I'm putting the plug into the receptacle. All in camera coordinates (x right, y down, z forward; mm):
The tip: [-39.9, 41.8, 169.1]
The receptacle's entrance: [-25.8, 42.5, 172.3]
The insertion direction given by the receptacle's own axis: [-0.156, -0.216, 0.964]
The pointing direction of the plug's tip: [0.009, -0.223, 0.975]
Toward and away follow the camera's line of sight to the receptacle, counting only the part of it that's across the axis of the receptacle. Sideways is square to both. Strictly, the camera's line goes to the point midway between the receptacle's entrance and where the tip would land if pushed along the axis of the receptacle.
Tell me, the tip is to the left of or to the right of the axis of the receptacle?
left
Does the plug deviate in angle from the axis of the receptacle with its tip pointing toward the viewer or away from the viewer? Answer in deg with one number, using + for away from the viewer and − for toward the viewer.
-1
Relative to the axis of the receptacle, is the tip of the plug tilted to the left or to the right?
right
